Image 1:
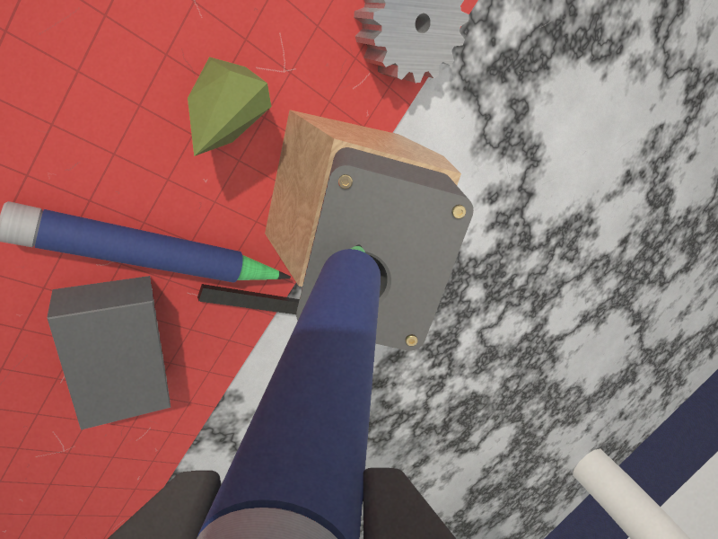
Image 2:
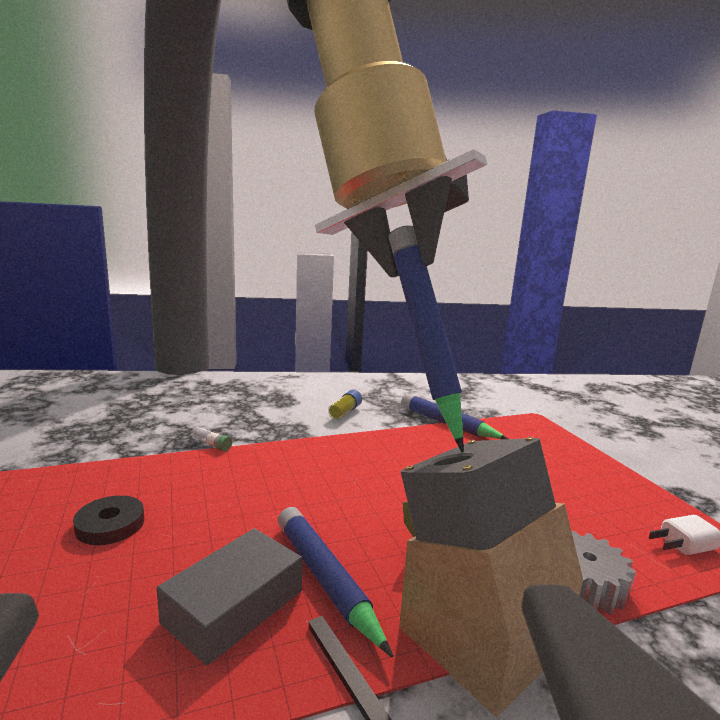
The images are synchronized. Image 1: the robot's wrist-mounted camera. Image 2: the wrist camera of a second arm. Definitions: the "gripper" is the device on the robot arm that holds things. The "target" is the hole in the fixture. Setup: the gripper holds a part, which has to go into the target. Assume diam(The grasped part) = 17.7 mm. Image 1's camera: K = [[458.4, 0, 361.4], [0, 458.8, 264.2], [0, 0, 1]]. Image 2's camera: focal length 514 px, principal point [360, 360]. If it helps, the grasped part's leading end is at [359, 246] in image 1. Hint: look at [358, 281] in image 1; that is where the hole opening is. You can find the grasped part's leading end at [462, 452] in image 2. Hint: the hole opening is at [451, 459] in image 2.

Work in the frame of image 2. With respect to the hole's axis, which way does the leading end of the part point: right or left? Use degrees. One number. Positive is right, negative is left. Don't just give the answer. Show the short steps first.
Leading end at [462, 452]
50 mm back along its center line: [439, 368]
If it were straight, that would be at [442, 367]
The difference has a component of 3.0 px left
At about 1.74 px/mm, that's 3.0 / 1.74 = 1.7 mm
Its tail end leans asin(1.7 / 50) = 2° that way, so its leading end points right
=> 2
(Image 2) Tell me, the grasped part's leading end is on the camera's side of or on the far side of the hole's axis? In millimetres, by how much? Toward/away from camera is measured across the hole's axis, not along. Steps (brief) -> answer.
Image 2: leading end at [462, 452], hole at [451, 459]
Image 1: leading end at [359, 246], hole at [358, 281]
Let g be the gap along the axis, d the offset away from image 2's camera, and s the offset to the right in image 2
s ≈ 6.9 mm
In image 2 it looks 2.6 mm out along the axis: 0.98 g + 0.19 d = 2.6
In image 1 it looks -12.7 mm out along the axis: 0.43 g - 0.81 d - 0.4 s = -12.7
Solving: g = 0.2 mm, d = 12.4 mm
=> Far side, 12.4 mm
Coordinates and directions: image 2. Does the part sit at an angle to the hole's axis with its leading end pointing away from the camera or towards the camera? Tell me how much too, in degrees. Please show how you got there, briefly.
If it were straight, the part would be seen about 79° from end-on
It's seen about 86° from end-on
Its tail end leans 86 - 79 = 7° away from the camera, so its leading end points towards the camera
=> Towards, 7°
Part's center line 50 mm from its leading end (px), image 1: [345, 299]
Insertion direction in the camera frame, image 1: [-0.02, -0.40, 0.92]
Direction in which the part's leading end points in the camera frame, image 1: [0.07, -0.31, 0.95]
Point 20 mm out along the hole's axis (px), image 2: [443, 423]
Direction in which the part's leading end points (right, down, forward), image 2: [0.24, 0.96, -0.15]
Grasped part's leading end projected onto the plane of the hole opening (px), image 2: [462, 452]
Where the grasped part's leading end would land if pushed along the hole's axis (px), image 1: [359, 246]
